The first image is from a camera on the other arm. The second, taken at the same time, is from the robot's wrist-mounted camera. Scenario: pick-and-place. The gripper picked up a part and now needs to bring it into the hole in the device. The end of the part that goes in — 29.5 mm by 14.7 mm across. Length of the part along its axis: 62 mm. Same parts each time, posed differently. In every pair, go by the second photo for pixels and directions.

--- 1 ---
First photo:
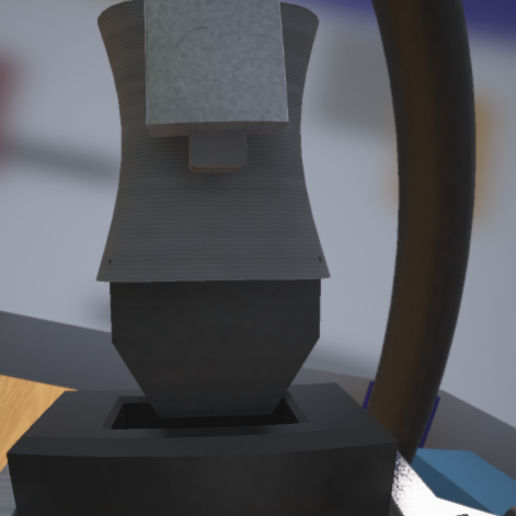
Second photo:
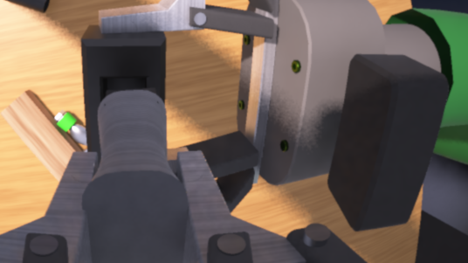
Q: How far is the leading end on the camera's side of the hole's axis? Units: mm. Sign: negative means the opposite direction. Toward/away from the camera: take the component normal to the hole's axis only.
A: 1.6
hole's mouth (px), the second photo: (125, 118)
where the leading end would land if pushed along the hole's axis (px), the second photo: (132, 114)

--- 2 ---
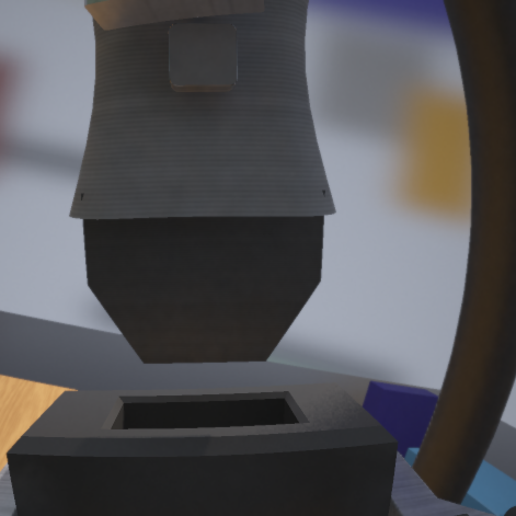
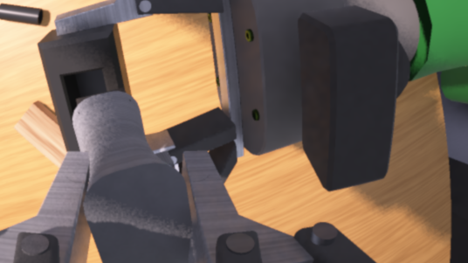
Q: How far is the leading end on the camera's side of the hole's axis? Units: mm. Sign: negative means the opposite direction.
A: 2.8
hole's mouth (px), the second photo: (90, 110)
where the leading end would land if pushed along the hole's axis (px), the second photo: (107, 107)
